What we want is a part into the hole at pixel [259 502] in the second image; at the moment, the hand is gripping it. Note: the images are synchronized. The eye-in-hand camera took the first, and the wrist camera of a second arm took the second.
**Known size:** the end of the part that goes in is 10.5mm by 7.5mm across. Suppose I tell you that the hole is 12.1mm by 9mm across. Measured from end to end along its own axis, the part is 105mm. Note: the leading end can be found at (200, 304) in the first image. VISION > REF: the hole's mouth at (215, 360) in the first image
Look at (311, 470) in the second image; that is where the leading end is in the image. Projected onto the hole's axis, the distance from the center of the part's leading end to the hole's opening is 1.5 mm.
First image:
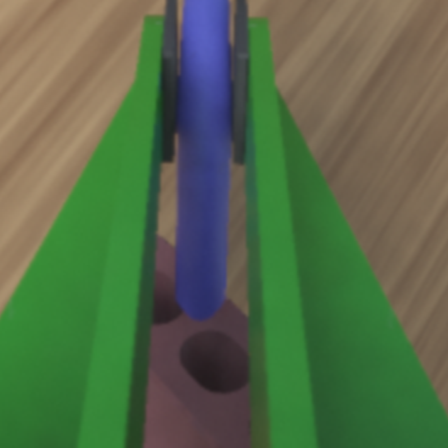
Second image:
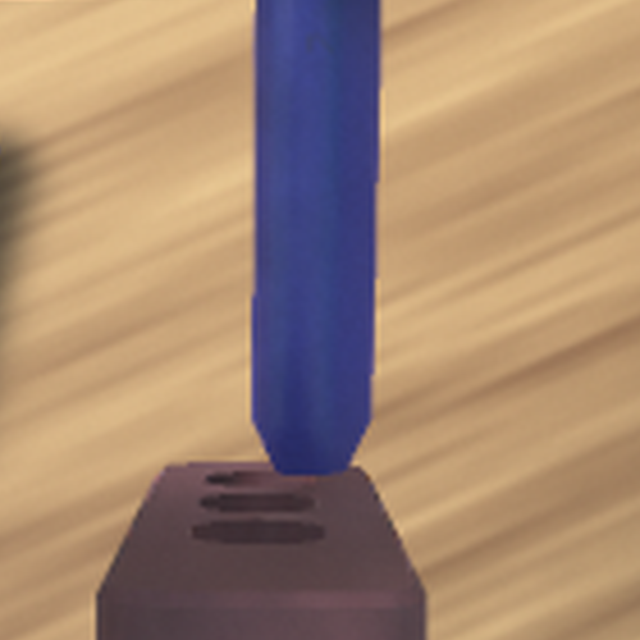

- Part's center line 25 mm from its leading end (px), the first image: (202, 182)
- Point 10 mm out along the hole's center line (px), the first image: (215, 312)
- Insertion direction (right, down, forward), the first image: [0.02, 0.88, 0.47]
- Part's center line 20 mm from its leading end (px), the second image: (315, 208)
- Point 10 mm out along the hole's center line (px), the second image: (260, 366)
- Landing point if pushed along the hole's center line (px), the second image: (311, 489)
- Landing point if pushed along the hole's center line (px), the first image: (200, 311)
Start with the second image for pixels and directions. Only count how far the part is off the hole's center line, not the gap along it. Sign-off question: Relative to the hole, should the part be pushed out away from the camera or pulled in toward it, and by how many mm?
In toward the camera, 9 mm
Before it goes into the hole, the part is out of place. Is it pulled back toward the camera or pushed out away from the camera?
Pushed out
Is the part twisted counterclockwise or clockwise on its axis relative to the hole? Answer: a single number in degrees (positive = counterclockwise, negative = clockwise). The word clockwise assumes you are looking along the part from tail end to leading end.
-39.0
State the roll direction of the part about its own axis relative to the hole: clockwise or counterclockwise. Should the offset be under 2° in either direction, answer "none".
Clockwise
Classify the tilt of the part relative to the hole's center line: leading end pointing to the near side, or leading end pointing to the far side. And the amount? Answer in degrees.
2.9° to the far side
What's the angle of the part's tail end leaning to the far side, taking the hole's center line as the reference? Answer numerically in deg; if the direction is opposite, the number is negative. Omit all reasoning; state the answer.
-2.9
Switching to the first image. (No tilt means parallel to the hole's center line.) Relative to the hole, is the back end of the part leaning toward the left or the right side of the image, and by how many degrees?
Toward the right side, 1.8 degrees
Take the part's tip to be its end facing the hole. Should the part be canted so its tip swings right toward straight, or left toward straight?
Right
